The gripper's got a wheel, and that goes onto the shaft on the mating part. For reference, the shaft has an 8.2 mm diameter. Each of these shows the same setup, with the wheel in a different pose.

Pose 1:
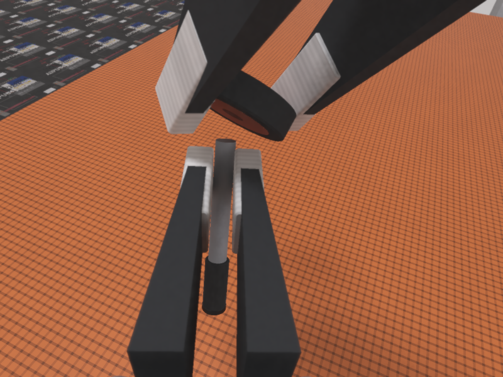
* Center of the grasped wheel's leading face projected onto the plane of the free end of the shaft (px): (230, 141)

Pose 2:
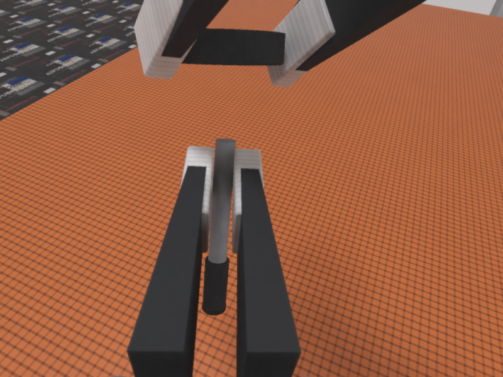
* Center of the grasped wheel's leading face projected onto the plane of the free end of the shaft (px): (220, 138)

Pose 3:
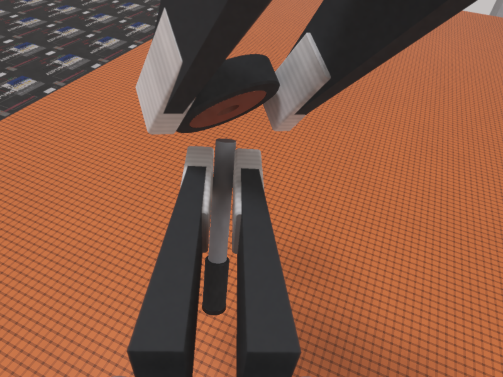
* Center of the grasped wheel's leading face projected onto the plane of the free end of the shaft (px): (226, 140)

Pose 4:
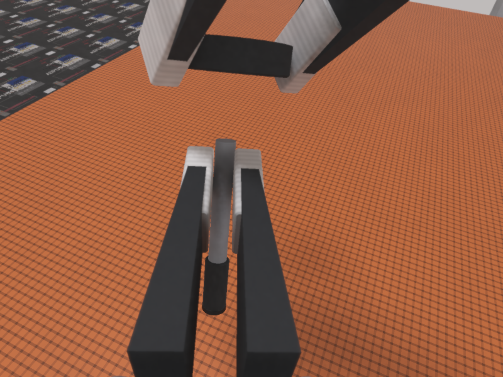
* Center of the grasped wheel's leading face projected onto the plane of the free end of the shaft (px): (225, 140)
